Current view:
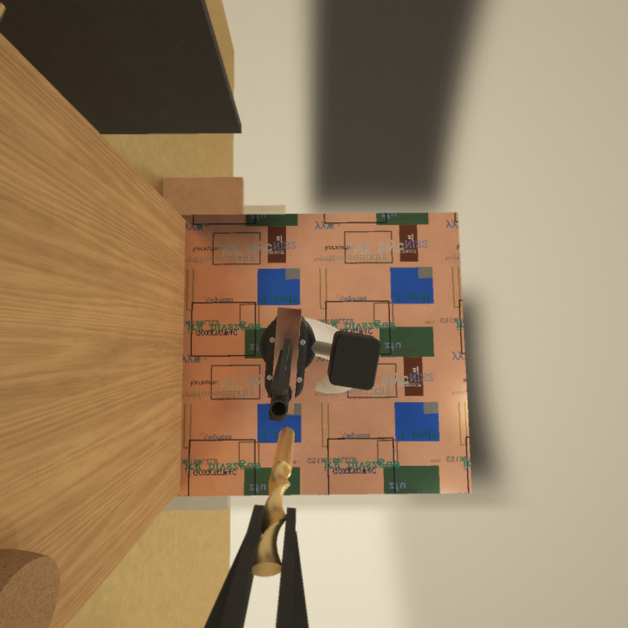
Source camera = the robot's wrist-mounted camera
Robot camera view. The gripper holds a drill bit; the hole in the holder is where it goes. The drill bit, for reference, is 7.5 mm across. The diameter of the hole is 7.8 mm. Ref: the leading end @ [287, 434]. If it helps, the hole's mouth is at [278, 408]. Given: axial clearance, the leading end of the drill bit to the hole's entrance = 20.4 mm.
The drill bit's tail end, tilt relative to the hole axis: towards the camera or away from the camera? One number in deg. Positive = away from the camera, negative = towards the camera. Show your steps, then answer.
Leading end at [287, 434]
50 mm back along its center line: [278, 488]
If it were straight, that would be at [281, 502]
The difference has a component of 13.7 px towards the camera
At about 2.78 px/mm, that's 13.7 / 2.78 = 4.9 mm
Its tail end leans asin(4.9 / 50) = 6° that way, so its leading end points away from the camera
Answer: -6
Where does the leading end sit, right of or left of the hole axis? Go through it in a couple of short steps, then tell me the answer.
Leading end at [287, 434], hole at [278, 408]
Gap along the axis ≈ 20.4 mm
Pushed straight in, it lands at [288, 417]
Its miss has a component of 10.7 px right
Scale that way ≈ 1.81 px/mm
Offset = 10.7 / 1.81 = 5.9 mm
Answer: right
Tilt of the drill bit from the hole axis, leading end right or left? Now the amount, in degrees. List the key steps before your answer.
Leading end at [287, 434]
50 mm back along its center line: [278, 488]
If it were straight, that would be at [281, 502]
The difference has a component of 4.3 px left
At about 2.95 px/mm, that's 4.3 / 2.95 = 1.5 mm
Its tail end leans asin(1.5 / 50) = 2° that way, so its leading end points right
Answer: right, 2°
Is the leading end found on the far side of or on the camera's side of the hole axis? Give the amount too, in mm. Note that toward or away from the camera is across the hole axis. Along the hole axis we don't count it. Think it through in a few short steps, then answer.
Leading end at [287, 434], hole at [278, 408]
Gap along the axis ≈ 20.4 mm
Pushed straight in, it lands at [288, 417]
Its miss has a component of 7.0 px away from the camera
Scale that way ≈ 1.75 px/mm
Offset = 7.0 / 1.75 = 4.0 mm
Answer: far side, 4.0 mm
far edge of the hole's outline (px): [277, 415]
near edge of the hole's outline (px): [279, 402]
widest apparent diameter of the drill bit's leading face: 12 px
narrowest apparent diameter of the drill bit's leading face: 12 px
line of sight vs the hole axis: 22°
